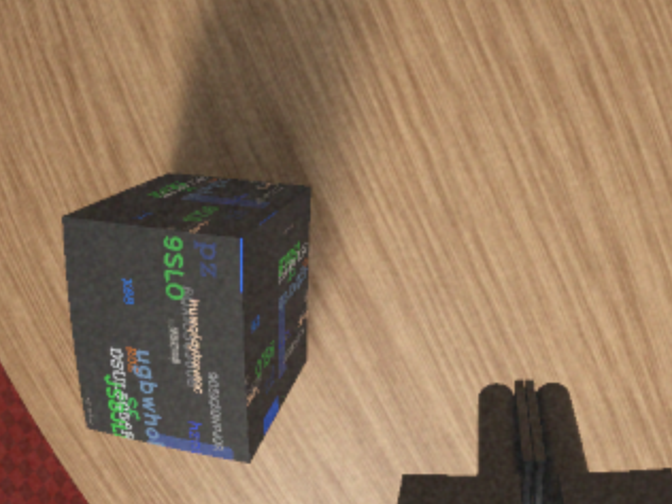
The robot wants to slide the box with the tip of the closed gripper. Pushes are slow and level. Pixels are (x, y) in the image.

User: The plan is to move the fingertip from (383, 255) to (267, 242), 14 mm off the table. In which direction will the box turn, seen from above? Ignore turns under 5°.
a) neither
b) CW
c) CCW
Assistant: c
